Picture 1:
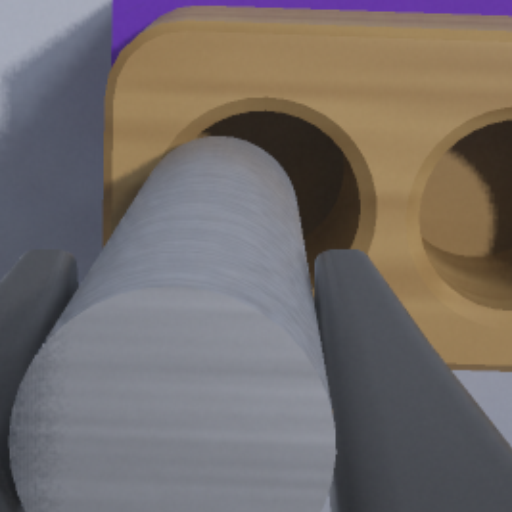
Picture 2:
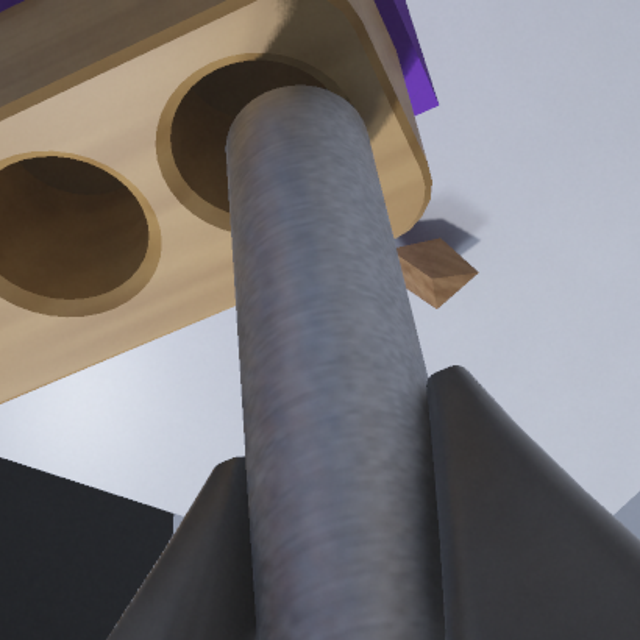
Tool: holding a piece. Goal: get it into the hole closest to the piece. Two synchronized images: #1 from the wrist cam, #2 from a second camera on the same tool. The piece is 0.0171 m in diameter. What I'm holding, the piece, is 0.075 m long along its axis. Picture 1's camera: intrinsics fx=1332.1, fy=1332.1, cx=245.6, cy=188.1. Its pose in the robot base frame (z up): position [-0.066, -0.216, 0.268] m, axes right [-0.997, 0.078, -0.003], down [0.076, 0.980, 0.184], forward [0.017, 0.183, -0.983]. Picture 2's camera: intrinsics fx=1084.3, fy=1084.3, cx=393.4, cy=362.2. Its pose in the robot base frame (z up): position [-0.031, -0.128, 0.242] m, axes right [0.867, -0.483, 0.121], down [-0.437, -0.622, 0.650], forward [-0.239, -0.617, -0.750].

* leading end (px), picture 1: [218, 215]
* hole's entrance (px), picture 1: [262, 211]
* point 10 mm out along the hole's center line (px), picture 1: [263, 230]
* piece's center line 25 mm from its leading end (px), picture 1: [209, 260]
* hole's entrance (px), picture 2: [260, 149]
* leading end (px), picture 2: [298, 150]
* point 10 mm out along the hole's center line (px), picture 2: [263, 193]
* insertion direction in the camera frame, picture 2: [-0.12, -0.65, 0.75]
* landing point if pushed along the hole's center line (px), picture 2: [296, 135]
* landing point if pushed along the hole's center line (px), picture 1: [219, 208]
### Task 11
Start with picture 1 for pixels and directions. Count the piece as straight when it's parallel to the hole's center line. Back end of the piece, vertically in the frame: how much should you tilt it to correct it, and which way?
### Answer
2°, down
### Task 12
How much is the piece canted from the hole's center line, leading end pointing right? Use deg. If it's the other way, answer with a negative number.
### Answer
1
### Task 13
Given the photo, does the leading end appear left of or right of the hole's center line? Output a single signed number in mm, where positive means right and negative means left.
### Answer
-4.8
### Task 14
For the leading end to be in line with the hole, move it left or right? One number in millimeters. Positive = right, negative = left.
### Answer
4.8
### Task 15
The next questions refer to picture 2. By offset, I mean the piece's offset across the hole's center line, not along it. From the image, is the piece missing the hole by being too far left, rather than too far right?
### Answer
No
